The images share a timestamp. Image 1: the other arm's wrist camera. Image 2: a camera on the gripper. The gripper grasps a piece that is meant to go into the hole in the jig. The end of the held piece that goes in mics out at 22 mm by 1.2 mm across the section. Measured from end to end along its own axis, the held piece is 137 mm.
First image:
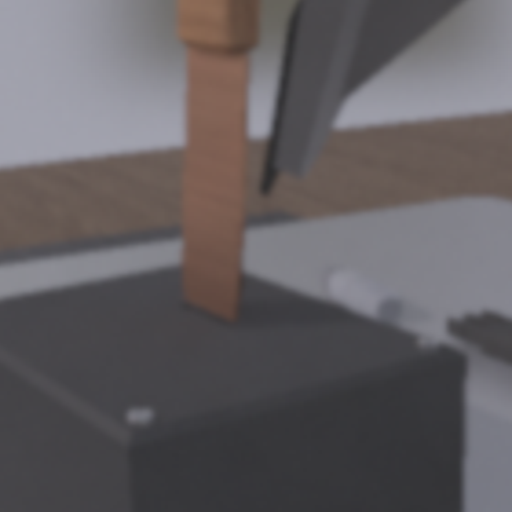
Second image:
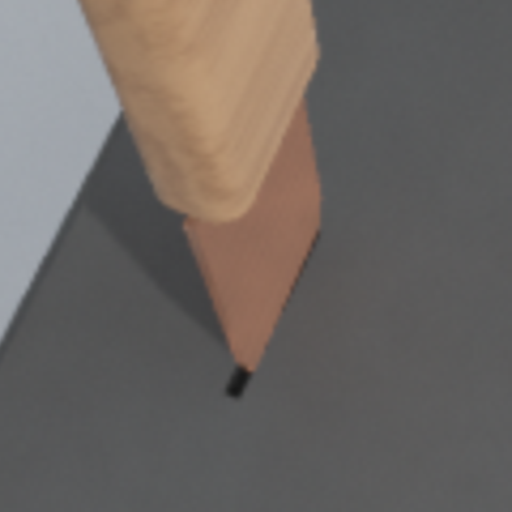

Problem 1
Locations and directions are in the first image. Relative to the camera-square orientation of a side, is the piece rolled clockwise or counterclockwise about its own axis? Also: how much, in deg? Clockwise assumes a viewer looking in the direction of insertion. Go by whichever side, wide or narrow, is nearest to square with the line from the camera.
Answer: counterclockwise, 34°
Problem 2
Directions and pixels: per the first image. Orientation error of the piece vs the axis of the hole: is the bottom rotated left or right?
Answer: left
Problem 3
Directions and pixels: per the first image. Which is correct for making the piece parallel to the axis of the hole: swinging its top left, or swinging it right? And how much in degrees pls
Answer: left, 4°
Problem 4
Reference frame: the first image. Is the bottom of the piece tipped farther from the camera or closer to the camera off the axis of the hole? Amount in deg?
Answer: 0°
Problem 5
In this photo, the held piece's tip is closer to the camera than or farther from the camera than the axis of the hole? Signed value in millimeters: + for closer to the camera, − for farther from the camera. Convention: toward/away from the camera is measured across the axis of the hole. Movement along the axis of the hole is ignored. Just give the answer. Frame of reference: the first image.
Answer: 1.9
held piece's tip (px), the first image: [210, 310]
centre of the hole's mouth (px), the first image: [209, 315]
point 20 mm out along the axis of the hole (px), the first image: [205, 226]
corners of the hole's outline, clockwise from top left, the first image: [179, 305], [187, 303], [242, 327], [233, 329]
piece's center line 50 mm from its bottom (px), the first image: [216, 79]
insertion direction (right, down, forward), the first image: [0.05, 0.97, 0.24]
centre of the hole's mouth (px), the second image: [273, 311]
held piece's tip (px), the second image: [284, 297]
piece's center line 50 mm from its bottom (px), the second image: [244, 146]
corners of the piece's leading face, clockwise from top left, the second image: [313, 227], [318, 228], [254, 370], [250, 368]
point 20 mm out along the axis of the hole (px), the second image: [265, 270]
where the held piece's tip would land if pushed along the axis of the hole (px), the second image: [285, 301]
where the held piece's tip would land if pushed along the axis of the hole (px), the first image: [210, 318]
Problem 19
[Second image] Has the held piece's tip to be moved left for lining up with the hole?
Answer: yes
